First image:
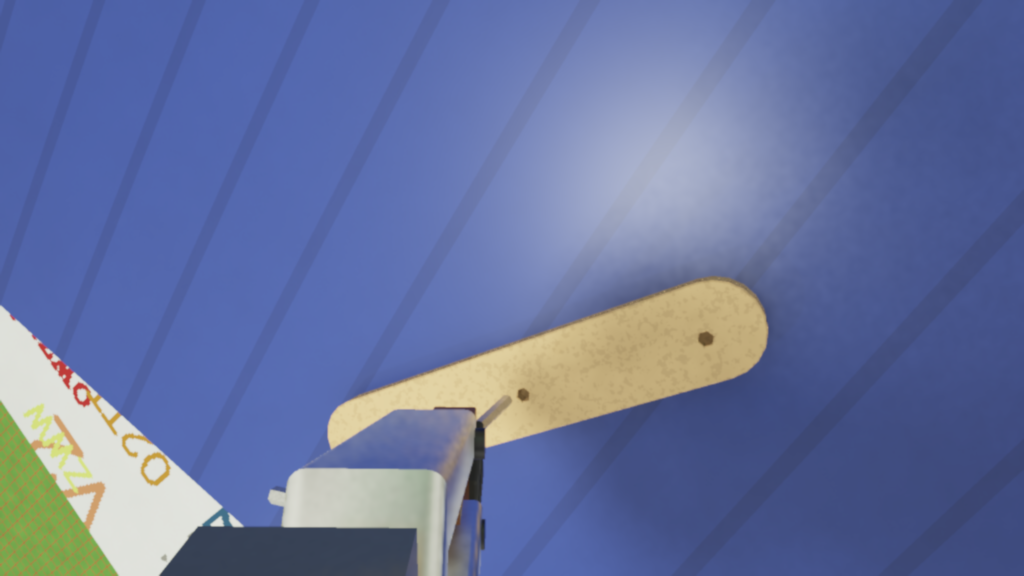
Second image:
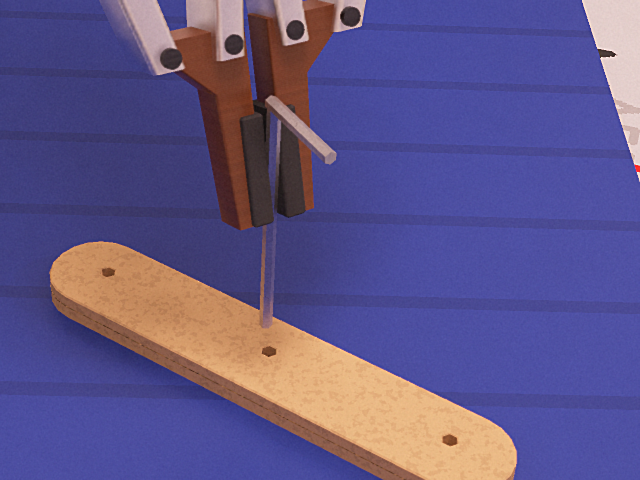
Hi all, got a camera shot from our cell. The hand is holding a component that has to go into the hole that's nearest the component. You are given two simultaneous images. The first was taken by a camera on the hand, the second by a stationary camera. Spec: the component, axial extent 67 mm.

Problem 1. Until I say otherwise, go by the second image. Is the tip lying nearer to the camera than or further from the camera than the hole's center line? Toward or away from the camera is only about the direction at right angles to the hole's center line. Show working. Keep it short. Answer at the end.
The second image: tip at (265, 325), hole at (269, 350)
The first image: tip at (507, 399), hole at (523, 395)
Let g be the gap along the axis, d the offset away from the second image's camera, and s the offset to the right in the second image
s ≈ -1.1 mm
In the second image it looks 6.3 mm out along the axis: 0.73 g + 0.68 d = 6.3
In the first image it looks -2.0 mm across the axis (down is positive): 0.99 d + 0.14 s = -2.0
Solving: g = 10.4 mm, d = -1.9 mm
So: nearer
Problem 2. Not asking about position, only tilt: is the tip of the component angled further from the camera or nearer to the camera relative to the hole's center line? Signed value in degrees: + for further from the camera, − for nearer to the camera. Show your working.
Tip at (265, 325)
50 mm back along its center line: (272, 160)
If it were straight, that would be at (271, 160)
The difference has a component of 0.1 px further from the camera
At about 2.59 px/mm, that's 0.1 / 2.59 = 0.0 mm
Its tail end leans asin(0.0 / 50) = 0° that way
So: 0
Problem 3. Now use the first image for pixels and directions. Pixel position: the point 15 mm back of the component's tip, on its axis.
(486, 419)
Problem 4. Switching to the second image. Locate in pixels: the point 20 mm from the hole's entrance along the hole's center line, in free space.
(271, 290)
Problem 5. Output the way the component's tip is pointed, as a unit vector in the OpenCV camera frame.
[-0.05, 0.78, 0.62]
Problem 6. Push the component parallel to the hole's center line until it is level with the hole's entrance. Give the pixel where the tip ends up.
(264, 355)
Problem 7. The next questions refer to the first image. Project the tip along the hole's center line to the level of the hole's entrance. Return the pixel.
(519, 387)
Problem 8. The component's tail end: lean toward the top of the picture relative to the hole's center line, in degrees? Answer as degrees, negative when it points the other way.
0
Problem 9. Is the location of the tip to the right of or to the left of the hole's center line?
left
